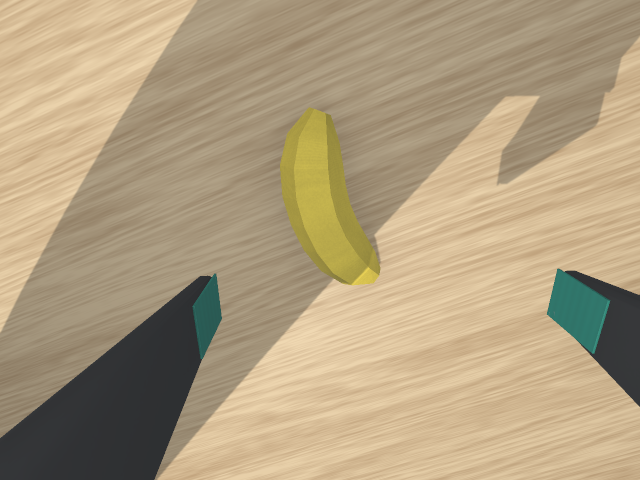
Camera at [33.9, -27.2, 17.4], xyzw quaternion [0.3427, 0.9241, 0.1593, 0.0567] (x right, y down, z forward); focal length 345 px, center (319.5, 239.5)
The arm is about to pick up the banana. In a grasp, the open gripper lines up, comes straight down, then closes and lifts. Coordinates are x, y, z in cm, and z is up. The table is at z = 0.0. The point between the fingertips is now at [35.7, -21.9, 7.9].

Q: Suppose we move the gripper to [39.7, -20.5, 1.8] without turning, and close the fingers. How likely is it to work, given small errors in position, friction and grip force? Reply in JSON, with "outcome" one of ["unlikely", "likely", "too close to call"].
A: {"outcome": "unlikely"}

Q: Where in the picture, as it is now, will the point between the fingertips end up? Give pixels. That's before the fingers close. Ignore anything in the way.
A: [317, 300]
